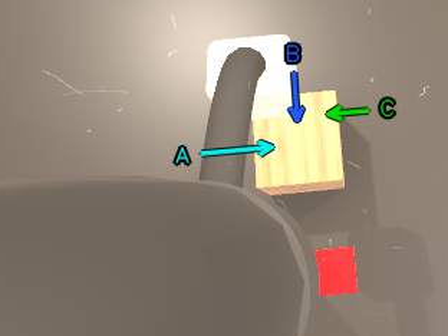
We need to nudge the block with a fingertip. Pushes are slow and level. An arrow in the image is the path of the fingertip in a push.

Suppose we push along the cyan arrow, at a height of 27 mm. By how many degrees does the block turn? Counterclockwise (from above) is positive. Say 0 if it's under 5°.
0
